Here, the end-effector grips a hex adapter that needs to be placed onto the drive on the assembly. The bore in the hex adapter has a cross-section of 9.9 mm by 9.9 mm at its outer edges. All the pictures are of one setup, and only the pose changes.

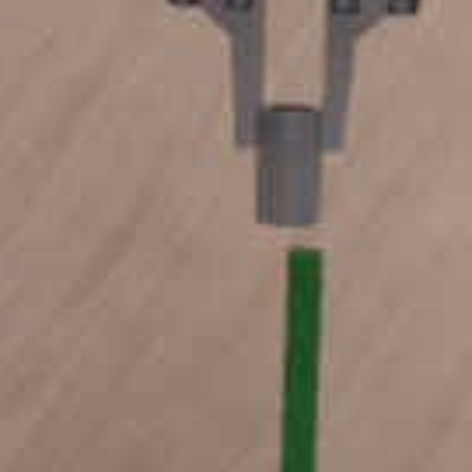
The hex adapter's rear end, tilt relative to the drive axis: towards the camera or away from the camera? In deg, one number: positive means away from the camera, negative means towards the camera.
0

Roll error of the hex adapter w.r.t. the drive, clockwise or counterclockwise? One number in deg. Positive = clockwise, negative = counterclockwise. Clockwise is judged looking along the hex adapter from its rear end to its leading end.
4

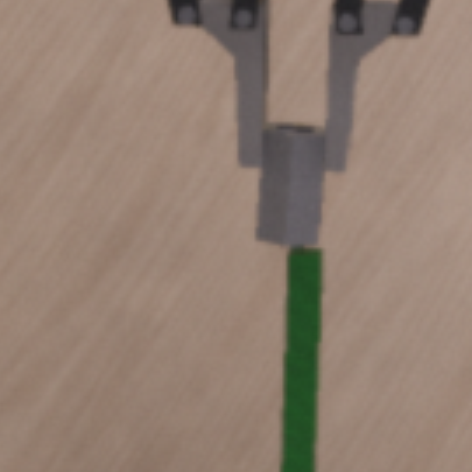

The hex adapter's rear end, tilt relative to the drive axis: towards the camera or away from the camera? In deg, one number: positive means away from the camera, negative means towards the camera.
0

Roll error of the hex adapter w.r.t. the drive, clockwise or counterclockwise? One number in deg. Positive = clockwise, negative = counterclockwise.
0

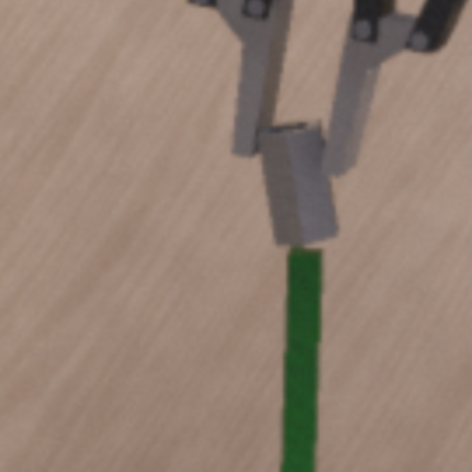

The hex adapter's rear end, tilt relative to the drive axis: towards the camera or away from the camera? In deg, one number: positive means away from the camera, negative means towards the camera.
0

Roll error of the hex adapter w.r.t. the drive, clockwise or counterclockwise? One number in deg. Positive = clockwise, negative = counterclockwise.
0

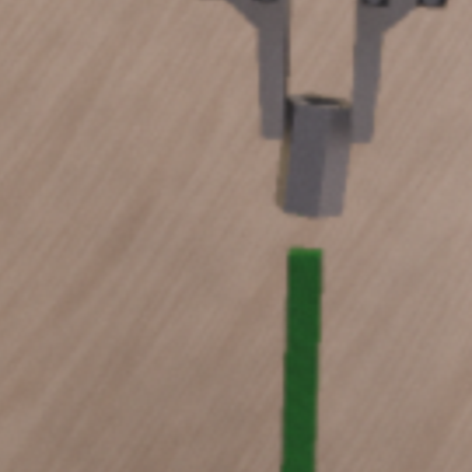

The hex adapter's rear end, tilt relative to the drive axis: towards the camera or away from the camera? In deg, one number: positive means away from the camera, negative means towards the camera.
-2

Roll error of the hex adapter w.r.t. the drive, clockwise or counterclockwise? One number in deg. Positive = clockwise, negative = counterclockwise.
-20

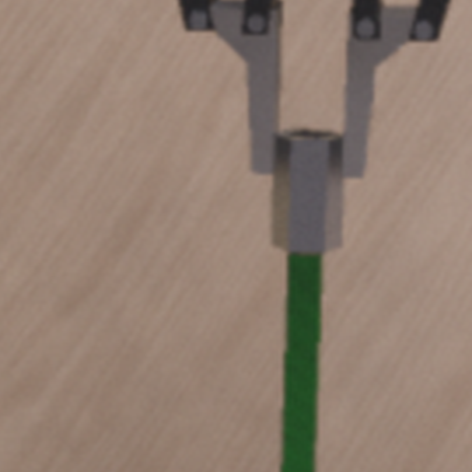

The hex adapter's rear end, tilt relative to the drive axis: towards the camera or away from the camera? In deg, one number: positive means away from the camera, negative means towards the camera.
0

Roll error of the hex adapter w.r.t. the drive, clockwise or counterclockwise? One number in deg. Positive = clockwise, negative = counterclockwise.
26
